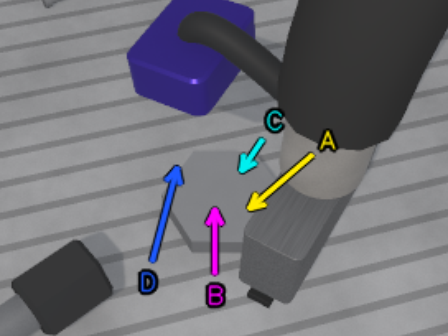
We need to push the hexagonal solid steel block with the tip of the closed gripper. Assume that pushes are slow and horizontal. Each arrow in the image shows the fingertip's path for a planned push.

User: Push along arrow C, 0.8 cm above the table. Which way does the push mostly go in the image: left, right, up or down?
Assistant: down

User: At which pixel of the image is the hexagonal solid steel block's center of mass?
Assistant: (223, 200)

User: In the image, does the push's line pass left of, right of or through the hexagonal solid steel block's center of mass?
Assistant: Through it

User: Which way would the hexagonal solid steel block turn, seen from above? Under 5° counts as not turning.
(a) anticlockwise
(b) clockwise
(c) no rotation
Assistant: c
